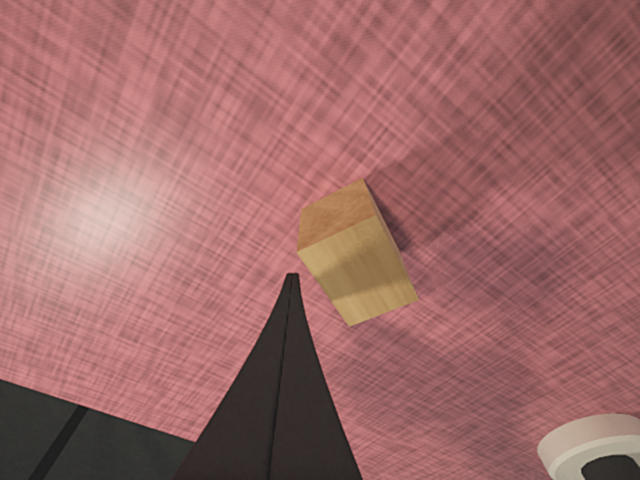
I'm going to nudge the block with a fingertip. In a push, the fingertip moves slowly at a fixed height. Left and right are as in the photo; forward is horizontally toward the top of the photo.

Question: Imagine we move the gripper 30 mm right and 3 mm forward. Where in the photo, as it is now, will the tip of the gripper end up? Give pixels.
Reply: (353, 271)

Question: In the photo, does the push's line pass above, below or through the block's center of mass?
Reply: Below it

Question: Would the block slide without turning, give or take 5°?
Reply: No.

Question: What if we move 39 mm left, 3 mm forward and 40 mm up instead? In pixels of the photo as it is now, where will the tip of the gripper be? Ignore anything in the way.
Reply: (184, 334)

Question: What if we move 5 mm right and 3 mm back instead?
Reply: (303, 282)
